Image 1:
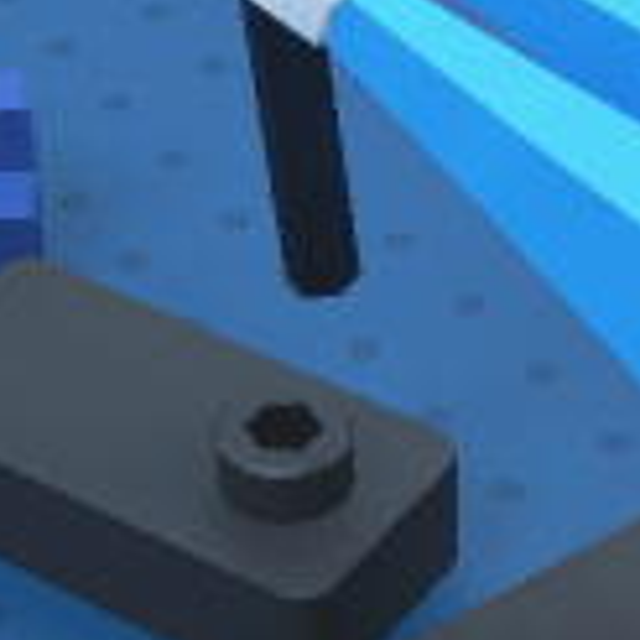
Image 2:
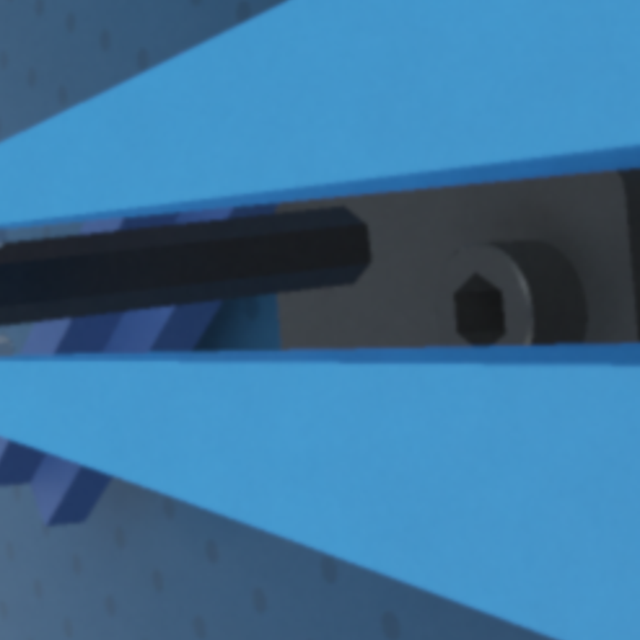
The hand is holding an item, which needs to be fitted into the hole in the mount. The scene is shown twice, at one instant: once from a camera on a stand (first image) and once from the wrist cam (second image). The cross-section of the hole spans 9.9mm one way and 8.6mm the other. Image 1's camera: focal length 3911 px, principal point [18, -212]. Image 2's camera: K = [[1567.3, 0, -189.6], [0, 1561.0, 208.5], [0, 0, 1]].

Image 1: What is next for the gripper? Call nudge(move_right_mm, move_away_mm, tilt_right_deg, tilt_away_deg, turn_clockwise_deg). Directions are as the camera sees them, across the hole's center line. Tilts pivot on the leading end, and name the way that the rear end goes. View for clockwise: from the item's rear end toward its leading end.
nudge(-5.6, -7.0, 5, 0, 0)
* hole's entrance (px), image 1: [283, 427]
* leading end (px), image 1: [323, 279]
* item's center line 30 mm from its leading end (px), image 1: [292, 79]
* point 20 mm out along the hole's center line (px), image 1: [277, 298]
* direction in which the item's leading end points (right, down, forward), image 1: [0.16, 0.84, 0.52]
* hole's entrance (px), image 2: [479, 312]
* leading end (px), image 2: [353, 244]
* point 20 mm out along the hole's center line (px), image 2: [335, 322]
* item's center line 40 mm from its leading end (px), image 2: [31, 281]
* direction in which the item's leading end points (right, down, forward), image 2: [0.97, -0.10, 0.22]
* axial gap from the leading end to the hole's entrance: 17.0 mm
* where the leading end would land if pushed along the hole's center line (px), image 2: [475, 238]
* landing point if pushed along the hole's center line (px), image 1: [327, 387]
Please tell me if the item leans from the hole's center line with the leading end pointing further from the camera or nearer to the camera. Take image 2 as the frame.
nearer
